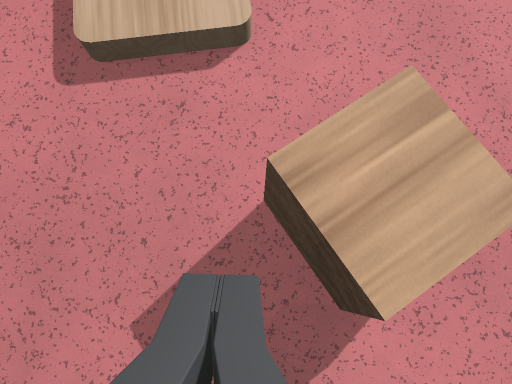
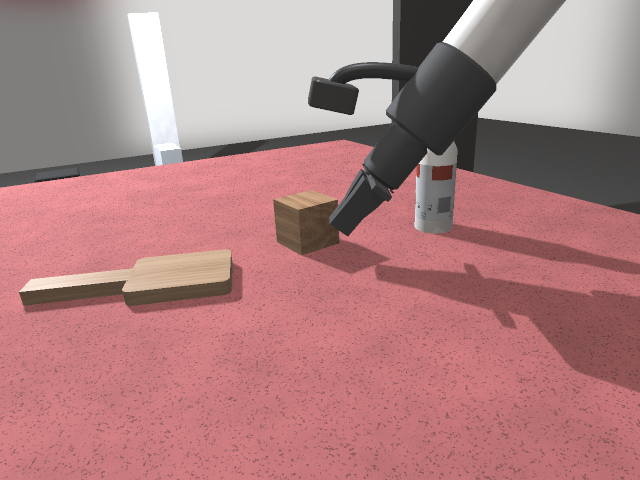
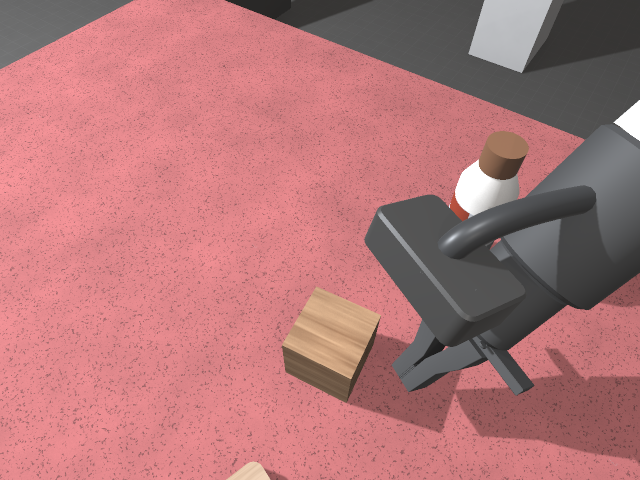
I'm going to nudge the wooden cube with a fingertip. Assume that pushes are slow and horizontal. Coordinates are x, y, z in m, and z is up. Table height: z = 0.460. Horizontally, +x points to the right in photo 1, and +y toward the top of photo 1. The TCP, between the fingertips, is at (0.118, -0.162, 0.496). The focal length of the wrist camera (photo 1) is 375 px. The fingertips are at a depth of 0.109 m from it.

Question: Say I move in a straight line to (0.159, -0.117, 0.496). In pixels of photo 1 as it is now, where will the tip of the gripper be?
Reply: (351, 161)

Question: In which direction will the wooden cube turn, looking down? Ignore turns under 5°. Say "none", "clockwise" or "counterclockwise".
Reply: clockwise

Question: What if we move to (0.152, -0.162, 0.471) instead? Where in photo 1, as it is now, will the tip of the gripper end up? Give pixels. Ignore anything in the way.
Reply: (323, 303)

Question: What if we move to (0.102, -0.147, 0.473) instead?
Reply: (183, 260)

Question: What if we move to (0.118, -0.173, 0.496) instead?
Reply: (220, 347)

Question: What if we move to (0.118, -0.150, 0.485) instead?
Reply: (225, 266)
